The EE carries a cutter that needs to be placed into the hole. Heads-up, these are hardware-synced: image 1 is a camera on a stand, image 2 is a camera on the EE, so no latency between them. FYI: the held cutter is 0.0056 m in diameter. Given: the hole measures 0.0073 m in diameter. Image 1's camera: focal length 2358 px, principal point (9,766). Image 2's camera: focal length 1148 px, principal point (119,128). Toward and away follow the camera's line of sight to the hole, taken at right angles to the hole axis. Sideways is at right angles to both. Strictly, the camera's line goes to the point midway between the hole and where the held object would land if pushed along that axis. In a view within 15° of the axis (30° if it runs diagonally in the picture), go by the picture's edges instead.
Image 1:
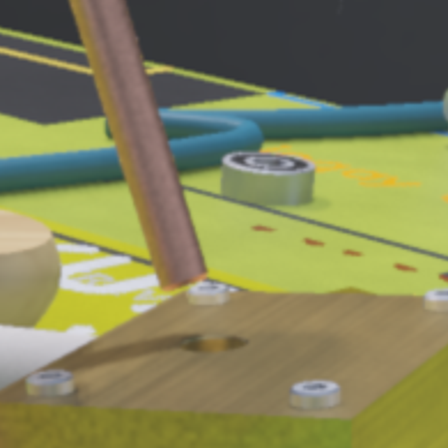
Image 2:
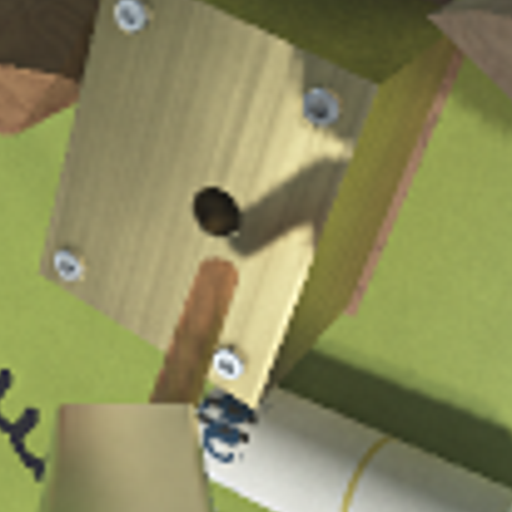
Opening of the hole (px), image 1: (213,343)
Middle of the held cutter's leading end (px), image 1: (186,286)
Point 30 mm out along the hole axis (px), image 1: (201,54)
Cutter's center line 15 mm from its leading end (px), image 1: (144,151)
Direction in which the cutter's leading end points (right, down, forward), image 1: [0.31, 0.94, 0.14]
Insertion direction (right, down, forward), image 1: [0.07, 0.92, 0.38]
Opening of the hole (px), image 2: (216,213)
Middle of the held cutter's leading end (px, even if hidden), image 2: (219,271)
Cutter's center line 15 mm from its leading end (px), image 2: (192,348)
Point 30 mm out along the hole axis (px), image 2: (88,311)
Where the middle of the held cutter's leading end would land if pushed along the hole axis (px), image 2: (237,255)
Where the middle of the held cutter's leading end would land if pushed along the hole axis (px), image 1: (188,333)
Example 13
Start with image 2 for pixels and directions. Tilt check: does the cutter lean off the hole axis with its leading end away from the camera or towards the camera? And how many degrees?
3 degrees away
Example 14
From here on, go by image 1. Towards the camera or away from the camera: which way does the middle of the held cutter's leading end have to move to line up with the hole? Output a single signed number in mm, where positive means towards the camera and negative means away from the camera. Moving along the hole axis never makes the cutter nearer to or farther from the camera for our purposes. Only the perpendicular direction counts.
+5.9
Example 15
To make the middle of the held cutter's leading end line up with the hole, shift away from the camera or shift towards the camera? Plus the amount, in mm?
5.9 mm towards
